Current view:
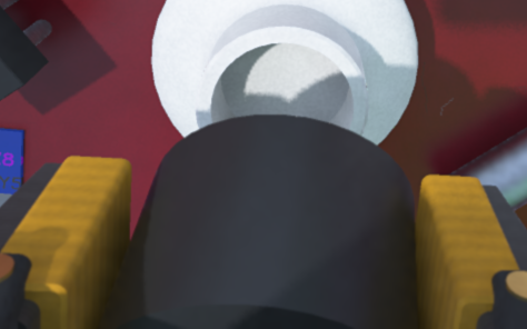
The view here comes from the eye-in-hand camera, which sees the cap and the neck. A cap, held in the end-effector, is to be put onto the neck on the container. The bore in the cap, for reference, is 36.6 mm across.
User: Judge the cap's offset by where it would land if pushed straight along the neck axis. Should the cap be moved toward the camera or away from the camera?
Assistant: toward the camera
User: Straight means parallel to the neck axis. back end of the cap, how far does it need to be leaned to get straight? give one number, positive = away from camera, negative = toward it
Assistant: -20°
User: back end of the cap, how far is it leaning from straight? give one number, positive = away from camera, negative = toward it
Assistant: +20°
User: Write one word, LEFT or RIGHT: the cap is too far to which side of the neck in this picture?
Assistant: RIGHT
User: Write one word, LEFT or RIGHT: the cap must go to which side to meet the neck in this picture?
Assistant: LEFT
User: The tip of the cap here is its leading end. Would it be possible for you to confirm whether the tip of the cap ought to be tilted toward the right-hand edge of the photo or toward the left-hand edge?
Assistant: It ought to be tilted toward the left-hand edge.
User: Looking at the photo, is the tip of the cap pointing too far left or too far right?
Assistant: It's pointing too far right.
